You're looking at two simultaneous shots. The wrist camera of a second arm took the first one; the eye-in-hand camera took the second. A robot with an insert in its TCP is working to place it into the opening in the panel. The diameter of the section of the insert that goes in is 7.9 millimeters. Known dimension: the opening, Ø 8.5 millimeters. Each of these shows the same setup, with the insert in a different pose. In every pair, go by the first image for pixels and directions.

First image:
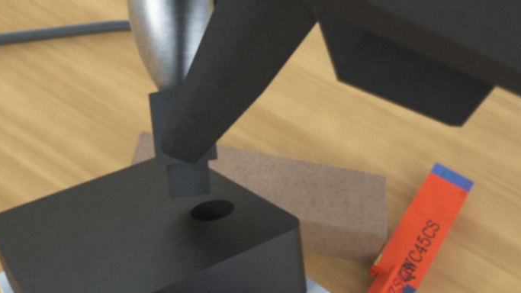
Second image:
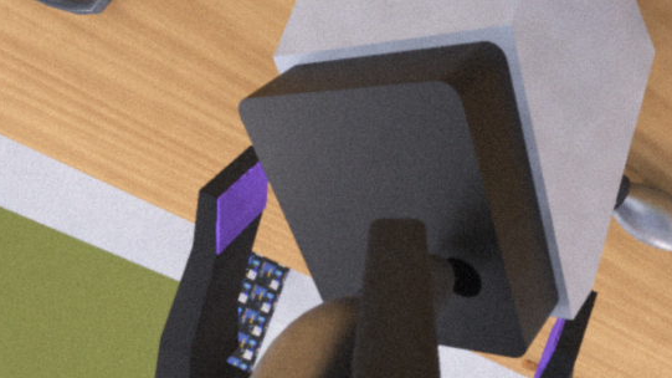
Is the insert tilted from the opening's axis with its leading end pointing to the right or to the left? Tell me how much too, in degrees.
Left, 5.2 deg

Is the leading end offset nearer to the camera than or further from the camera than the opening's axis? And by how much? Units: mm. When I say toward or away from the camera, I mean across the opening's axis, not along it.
Further, 1 mm

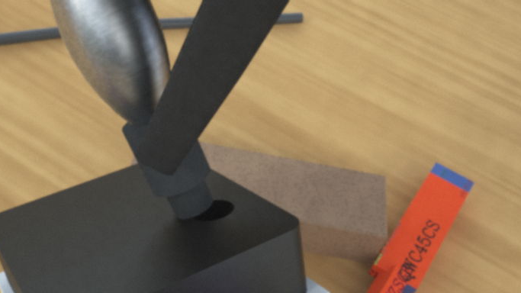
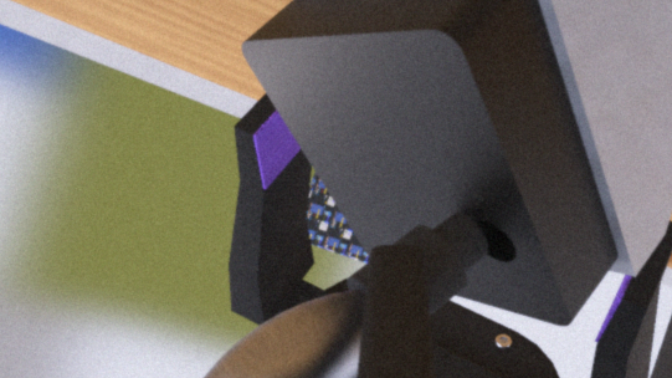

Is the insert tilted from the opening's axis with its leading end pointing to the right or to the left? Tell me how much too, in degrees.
Right, 12.3 deg

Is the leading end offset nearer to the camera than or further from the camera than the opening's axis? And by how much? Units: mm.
Further, 1 mm

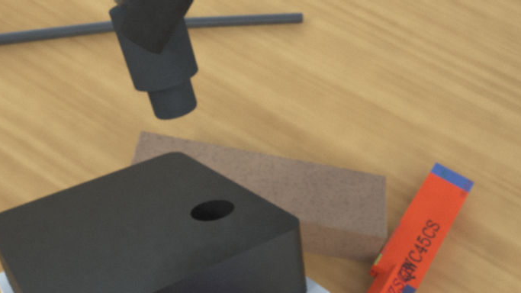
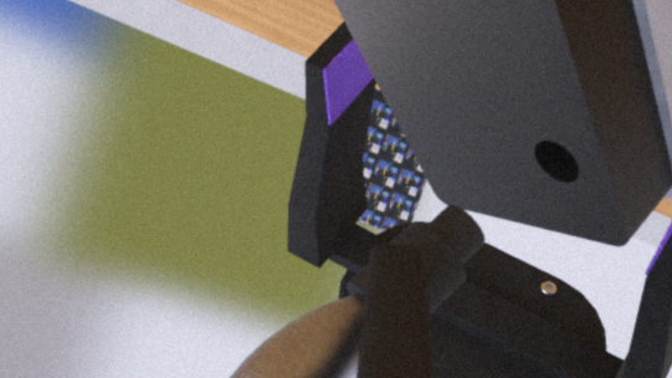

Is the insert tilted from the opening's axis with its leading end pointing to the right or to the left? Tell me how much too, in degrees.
Right, 5.6 deg

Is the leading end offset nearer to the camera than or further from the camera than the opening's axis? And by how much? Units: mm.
Further, 3 mm

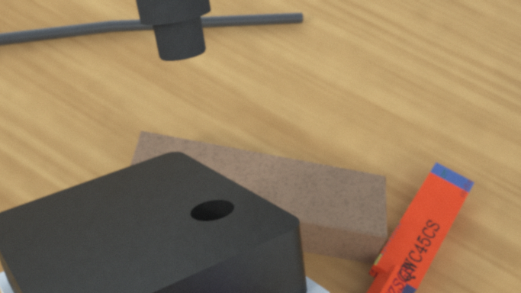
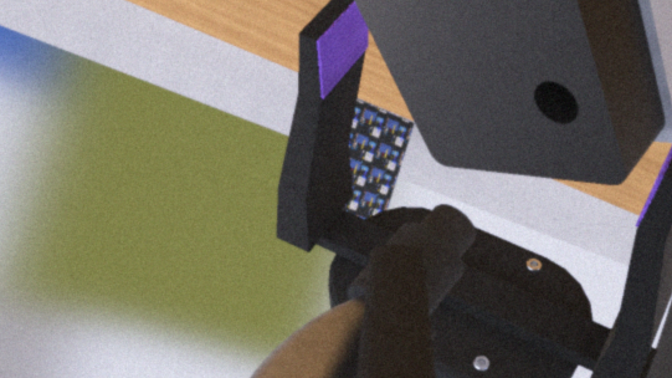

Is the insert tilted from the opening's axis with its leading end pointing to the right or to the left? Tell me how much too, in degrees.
0.0 deg

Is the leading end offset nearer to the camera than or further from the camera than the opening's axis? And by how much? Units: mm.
0 mm

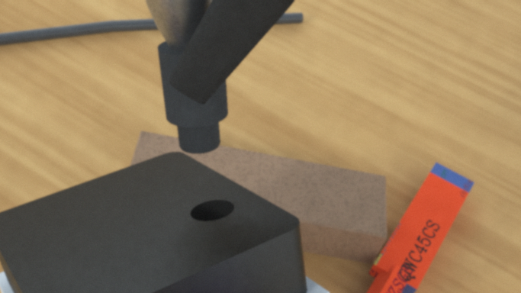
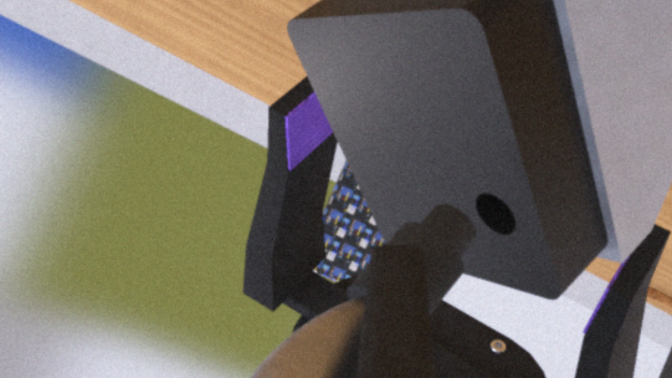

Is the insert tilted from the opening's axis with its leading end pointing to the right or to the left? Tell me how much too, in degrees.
Left, 4.9 deg

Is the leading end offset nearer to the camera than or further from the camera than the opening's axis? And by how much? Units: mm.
Further, 7 mm
